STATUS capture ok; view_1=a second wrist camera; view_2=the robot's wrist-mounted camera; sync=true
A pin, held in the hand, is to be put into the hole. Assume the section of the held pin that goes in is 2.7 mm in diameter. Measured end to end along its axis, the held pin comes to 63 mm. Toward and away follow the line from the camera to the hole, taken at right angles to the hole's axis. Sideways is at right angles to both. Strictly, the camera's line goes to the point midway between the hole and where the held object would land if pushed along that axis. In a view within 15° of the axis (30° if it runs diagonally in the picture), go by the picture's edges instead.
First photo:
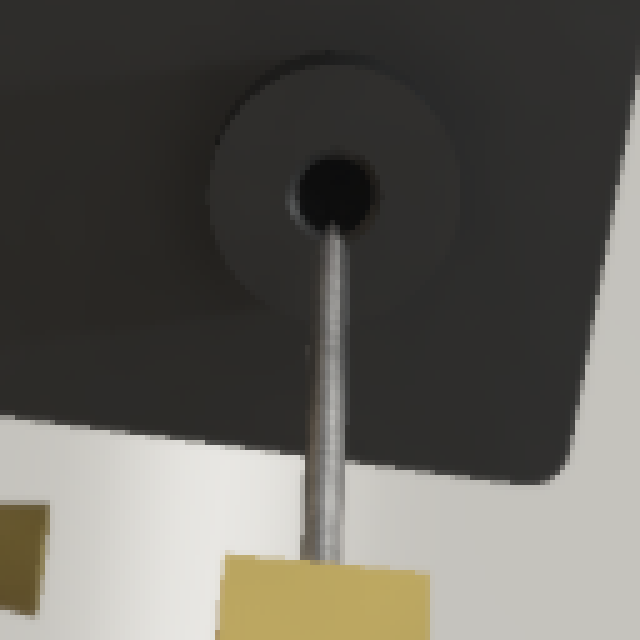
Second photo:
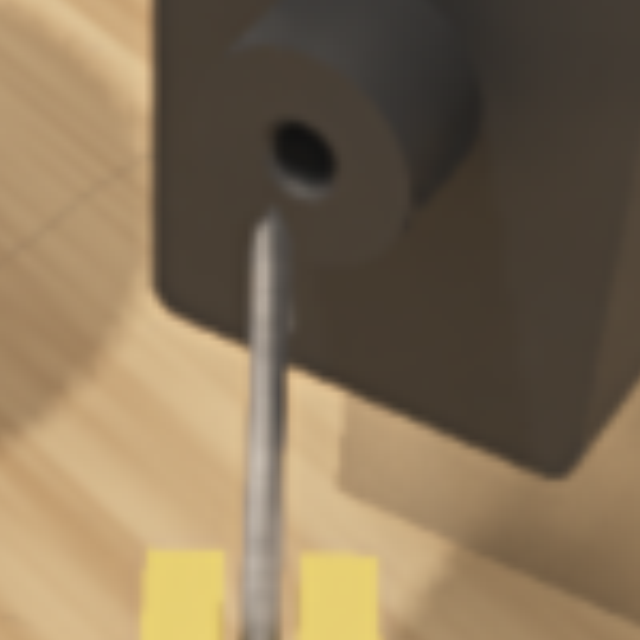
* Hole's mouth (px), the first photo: [334, 196]
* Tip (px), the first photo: [332, 224]
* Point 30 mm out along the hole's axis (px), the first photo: [343, 260]
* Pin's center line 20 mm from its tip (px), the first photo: [326, 409]
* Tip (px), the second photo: [274, 208]
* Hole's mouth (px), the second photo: [299, 159]
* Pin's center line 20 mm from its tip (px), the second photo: [268, 389]
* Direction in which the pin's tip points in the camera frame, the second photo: [0.04, -0.79, 0.61]
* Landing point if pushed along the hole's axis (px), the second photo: [313, 166]
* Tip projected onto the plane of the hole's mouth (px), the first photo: [331, 212]

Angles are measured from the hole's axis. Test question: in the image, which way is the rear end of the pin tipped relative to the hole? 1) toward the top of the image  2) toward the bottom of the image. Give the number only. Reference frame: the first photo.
2

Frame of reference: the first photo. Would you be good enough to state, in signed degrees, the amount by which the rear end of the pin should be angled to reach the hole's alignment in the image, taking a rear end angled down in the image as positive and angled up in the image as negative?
-29°

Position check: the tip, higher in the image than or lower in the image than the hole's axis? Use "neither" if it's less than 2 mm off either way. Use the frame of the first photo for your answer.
neither

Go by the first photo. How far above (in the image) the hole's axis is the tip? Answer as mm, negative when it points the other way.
-1.2
